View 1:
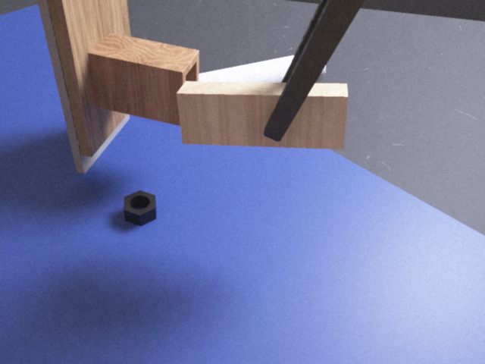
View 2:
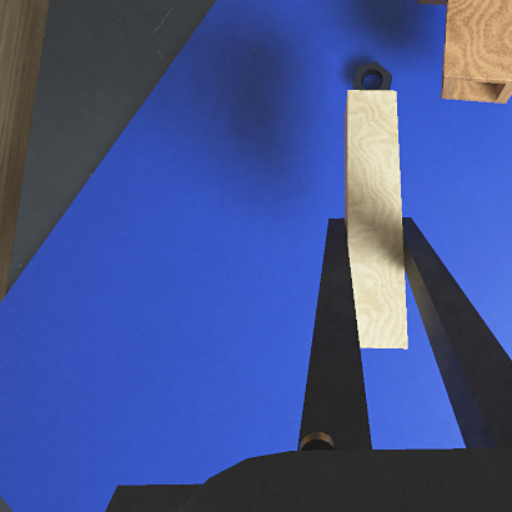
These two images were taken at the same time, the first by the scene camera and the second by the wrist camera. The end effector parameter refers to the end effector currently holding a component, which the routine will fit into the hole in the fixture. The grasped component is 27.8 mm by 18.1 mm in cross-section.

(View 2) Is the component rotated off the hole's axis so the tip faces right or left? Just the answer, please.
Left
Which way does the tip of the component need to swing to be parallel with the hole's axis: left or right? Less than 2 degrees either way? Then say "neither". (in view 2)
Right
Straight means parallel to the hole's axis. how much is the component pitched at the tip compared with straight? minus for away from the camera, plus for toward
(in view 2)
-8°
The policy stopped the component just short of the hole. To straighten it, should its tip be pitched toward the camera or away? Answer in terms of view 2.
Its tip should be pitched toward the camera.
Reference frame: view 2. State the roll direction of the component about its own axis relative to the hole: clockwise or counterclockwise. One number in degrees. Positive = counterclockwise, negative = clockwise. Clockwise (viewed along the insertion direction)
-11
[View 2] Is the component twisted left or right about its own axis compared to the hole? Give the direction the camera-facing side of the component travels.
Right
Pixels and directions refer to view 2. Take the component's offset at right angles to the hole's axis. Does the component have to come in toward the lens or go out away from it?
out
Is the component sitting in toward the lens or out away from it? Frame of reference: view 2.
in
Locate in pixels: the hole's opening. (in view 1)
x=191, y=89
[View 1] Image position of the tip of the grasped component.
x=184, y=112
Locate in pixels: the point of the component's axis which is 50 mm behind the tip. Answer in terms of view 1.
x=279, y=115
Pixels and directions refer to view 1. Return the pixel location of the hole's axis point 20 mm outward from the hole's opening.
x=222, y=95
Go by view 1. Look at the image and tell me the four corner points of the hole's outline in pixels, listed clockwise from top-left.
x=196, y=60, x=196, y=100, x=186, y=116, x=185, y=75
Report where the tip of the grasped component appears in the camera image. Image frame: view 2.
x=368, y=103
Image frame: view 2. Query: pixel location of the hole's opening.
x=477, y=90
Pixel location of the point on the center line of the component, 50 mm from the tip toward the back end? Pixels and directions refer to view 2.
x=371, y=236
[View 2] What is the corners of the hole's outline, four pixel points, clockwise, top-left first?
x=455, y=80, x=506, y=83, x=496, y=100, x=451, y=97
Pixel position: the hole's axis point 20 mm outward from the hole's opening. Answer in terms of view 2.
x=474, y=139
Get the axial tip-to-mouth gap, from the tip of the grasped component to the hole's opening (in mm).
11.6 mm
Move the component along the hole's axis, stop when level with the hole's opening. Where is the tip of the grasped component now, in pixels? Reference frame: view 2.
x=371, y=75
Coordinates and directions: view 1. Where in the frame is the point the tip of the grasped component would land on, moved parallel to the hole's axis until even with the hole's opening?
x=163, y=108
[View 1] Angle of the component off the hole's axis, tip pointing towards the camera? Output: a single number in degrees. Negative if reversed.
+2
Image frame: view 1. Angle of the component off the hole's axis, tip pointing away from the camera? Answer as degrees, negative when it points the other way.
-2
